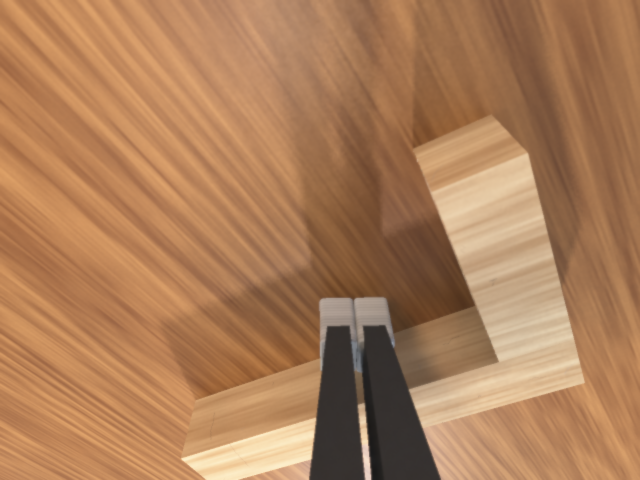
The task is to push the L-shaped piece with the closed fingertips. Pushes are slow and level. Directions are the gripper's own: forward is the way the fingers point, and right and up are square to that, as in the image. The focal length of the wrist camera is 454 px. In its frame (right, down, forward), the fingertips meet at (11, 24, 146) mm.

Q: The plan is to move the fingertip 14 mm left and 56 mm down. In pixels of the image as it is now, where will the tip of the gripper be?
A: (312, 419)

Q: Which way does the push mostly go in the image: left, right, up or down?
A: down

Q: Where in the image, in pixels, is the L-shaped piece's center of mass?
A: (399, 353)

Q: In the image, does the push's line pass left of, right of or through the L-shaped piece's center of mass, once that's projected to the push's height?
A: Left of it

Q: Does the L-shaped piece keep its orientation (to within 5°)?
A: No.

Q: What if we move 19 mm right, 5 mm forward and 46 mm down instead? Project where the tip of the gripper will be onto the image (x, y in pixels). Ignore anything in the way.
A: (397, 391)
